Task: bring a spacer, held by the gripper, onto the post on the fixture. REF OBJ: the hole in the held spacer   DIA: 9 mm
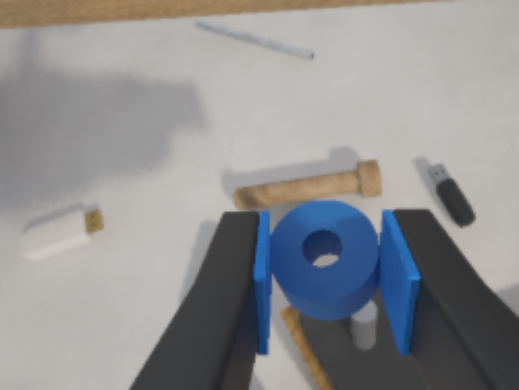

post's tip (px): (363, 310)
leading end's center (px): (328, 271)
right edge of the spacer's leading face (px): (380, 266)
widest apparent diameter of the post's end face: 27 px
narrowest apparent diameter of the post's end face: 25 px
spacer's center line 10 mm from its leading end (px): (323, 254)
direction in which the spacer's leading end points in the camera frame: [0.22, 0.50, 0.84]
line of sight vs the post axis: 19 degrees
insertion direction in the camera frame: [0.18, 0.50, 0.85]
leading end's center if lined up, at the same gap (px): (361, 259)
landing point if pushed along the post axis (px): (337, 319)
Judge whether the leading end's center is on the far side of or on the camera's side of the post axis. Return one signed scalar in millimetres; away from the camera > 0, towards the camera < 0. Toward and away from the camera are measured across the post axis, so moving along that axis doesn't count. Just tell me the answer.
-2.3
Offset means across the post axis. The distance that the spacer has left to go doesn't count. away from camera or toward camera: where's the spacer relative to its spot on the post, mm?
toward camera, 2.3 mm
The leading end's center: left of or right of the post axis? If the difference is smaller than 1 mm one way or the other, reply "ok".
left
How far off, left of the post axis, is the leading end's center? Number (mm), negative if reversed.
8.2
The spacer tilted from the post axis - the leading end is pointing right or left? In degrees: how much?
right, 3 degrees
